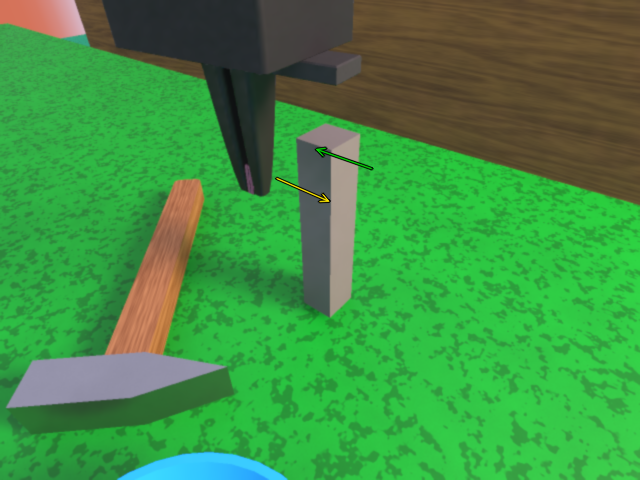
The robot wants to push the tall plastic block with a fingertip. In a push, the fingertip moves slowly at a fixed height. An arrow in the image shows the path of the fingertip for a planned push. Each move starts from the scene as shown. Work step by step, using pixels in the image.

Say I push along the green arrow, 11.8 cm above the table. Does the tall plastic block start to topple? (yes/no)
Center of mass: [327, 230]
Path: [371, 168] to [316, 149]
The push is 11.8 cm up, and the edge of the base is 1.2 cm past the center of mass.
Tipping takes table friction over about 0.1, and most tables have more.
Answer: yes

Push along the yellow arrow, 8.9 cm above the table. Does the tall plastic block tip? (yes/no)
Center of mass: [327, 230]
Path: [276, 178] to [328, 201]
The push is 8.9 cm up, and the edge of the base is 1.2 cm past the center of mass.
Tipping takes table friction over about 0.1, and most tables have more.
Answer: yes
